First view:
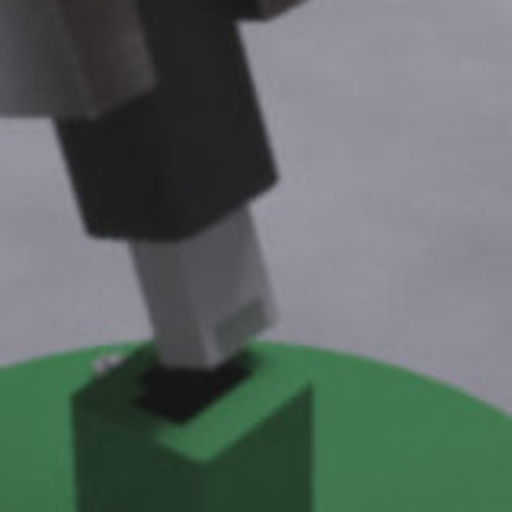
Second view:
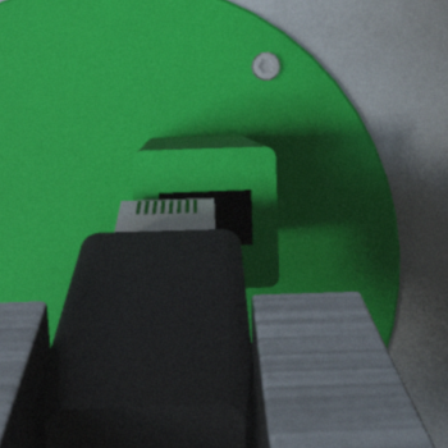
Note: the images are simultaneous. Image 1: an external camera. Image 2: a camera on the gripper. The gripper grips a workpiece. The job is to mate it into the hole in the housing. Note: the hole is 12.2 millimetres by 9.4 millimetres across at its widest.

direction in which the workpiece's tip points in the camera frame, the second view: [-0.04, -0.26, 0.96]
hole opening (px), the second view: [205, 218]
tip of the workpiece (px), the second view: [168, 222]
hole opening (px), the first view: [192, 388]
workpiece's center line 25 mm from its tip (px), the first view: [158, 119]

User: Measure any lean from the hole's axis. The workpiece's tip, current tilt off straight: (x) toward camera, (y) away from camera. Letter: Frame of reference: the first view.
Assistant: x

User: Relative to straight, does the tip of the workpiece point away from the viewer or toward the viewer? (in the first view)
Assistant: toward

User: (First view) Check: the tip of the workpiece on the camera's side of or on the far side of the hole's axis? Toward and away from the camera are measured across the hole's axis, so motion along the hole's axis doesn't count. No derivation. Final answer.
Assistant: far side

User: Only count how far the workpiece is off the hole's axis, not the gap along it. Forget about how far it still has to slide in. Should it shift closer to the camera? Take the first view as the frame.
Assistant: Yes
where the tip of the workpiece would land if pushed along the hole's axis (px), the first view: [222, 367]
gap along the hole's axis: 2.9 mm
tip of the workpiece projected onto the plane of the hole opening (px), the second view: [168, 219]

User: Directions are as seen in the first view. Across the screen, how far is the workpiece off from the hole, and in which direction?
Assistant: 3.2 mm to the right
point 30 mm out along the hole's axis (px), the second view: [217, 265]

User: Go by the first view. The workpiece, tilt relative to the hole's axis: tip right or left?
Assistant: right

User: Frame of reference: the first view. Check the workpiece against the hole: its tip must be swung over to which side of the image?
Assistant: Left
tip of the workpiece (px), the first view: [222, 344]
